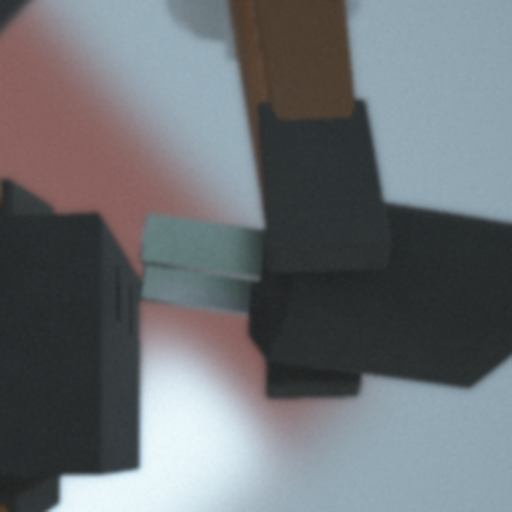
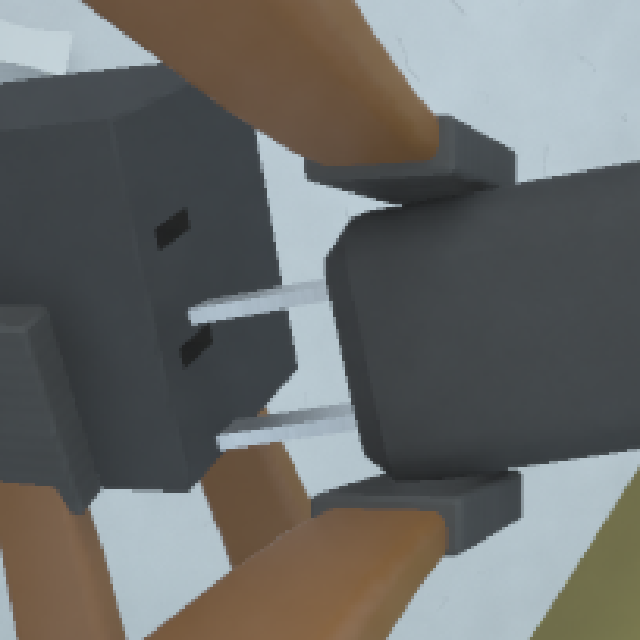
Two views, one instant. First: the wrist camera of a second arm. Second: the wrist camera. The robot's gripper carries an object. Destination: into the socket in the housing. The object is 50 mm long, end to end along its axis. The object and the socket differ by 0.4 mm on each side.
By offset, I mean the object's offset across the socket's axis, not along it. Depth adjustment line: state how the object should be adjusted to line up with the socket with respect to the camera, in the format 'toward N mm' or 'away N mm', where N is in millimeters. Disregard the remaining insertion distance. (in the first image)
away 6.8 mm
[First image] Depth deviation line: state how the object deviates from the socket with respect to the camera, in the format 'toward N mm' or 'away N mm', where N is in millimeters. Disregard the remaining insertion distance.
toward 6.8 mm
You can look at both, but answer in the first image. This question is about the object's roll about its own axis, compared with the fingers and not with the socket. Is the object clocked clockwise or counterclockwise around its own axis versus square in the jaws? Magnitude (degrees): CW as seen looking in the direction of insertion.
Counterclockwise, 11°
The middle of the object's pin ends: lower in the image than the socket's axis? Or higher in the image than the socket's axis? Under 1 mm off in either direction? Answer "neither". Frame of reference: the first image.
Higher
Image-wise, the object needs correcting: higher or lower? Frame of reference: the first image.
Lower
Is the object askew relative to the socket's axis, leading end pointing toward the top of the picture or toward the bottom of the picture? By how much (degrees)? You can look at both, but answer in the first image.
Up, 10°
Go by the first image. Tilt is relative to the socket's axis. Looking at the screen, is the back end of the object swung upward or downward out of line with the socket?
downward
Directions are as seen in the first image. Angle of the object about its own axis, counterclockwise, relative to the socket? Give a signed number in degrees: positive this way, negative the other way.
-11
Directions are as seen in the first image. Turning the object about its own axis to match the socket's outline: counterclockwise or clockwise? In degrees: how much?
Counterclockwise, 11°
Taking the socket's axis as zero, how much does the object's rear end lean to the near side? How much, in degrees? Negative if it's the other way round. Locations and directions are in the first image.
-3
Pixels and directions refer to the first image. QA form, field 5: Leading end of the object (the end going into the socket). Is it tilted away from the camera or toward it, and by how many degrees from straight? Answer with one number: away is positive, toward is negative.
-3°
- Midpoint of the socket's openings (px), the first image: (124, 302)
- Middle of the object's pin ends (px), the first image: (142, 258)
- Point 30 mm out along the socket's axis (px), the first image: (344, 294)
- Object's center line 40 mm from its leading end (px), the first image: (442, 302)
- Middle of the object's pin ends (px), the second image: (211, 374)
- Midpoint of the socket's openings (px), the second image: (184, 287)
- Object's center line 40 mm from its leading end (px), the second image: (609, 307)
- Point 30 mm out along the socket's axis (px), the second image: (468, 279)
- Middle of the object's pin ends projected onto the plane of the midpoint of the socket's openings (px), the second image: (181, 374)
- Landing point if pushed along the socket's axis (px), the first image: (116, 260)
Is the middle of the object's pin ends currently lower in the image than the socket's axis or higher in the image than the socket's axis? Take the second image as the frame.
Lower
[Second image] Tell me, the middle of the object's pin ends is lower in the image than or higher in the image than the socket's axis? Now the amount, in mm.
Lower, 8.7 mm
